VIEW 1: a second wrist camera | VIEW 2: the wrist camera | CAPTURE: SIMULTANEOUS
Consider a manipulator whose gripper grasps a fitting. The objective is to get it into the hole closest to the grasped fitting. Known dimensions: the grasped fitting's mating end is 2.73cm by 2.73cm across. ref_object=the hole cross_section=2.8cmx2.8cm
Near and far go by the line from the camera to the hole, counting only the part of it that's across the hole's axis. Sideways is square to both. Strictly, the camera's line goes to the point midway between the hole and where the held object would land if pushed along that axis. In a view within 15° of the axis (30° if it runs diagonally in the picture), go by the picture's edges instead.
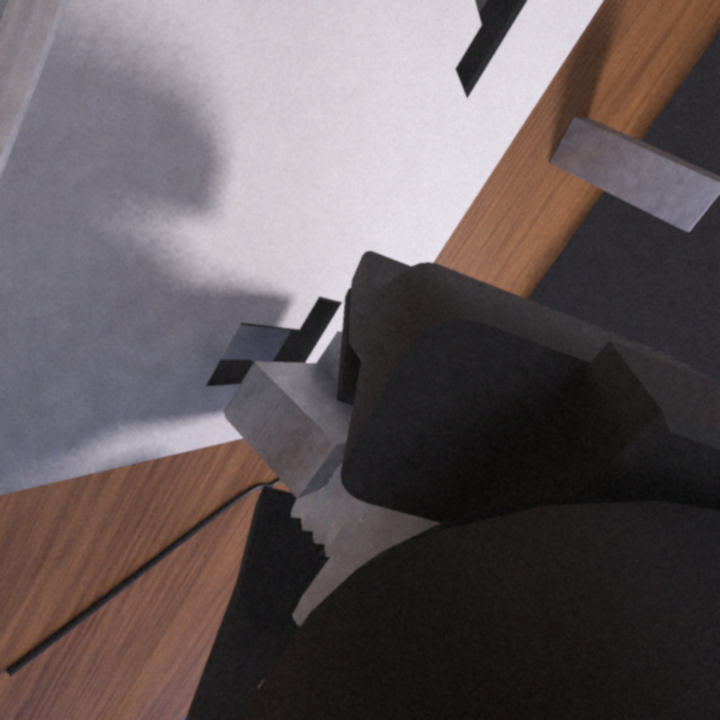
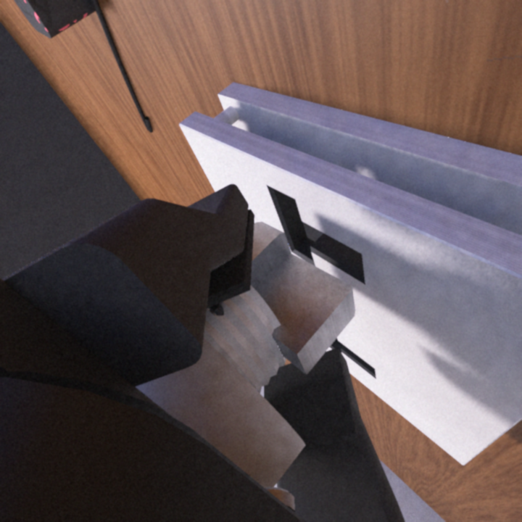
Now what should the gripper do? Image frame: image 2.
Tilt the fitting's rear end 4° away from the camera, pivoting on its tip. Move the fitting 4 mm left and 3 mm away from the camera. Then guide it straight in.
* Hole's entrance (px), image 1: (272, 355)
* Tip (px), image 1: (286, 384)
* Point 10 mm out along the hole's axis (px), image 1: (306, 385)
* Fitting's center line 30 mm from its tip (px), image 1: (402, 500)
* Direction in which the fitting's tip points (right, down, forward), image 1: [-0.69, -0.61, 0.38]
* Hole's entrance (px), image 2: (317, 243)
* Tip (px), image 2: (310, 274)
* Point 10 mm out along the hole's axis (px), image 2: (293, 268)
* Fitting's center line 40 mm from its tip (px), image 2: (196, 398)
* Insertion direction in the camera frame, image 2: [0.70, -0.67, 0.24]
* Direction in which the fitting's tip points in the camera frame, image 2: [0.67, -0.67, 0.31]
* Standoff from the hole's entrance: 9 mm
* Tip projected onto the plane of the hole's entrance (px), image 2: (333, 251)
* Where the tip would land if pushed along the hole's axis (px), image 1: (255, 357)
